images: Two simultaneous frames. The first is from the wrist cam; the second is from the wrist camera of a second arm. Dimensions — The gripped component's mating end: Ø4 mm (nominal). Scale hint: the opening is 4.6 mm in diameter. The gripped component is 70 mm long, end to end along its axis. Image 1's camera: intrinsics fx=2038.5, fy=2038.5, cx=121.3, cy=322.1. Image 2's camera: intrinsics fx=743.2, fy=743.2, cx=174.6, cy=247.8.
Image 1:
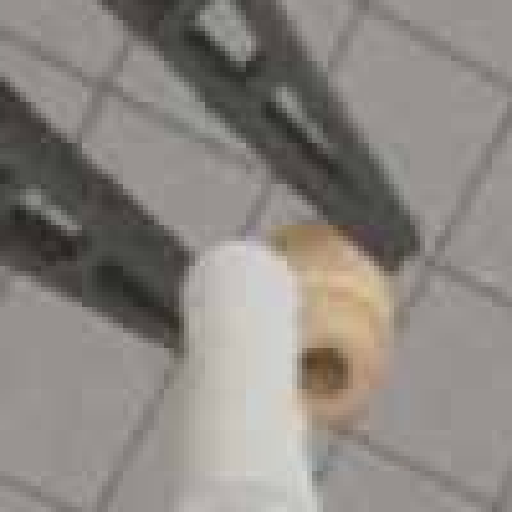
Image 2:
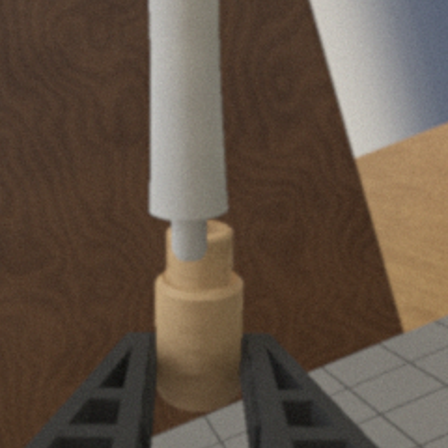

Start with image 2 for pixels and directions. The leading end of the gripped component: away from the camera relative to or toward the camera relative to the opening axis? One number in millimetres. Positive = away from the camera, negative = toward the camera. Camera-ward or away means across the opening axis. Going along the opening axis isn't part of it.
-10.2

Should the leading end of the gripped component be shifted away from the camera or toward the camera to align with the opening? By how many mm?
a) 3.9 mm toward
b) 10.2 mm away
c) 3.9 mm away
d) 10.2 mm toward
b

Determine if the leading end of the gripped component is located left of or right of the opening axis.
left

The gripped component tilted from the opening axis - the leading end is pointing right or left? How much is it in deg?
right, 1.6°

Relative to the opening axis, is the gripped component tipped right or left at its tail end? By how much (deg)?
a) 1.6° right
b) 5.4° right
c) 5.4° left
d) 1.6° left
d

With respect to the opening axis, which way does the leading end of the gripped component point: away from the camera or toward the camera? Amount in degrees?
toward, 1.5°
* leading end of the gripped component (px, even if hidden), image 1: (239,273)
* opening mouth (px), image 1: (322,372)
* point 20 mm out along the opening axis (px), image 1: (324,476)
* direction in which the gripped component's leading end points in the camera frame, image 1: [0.04, -0.33, 0.94]
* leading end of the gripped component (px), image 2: (189,256)
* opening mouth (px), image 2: (199,229)
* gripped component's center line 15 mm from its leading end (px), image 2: (186,126)
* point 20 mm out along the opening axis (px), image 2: (201,69)
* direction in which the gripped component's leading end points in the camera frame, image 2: [0.03, 0.94, 0.33]
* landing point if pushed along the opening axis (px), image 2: (189,258)
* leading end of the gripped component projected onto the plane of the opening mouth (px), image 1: (239,272)
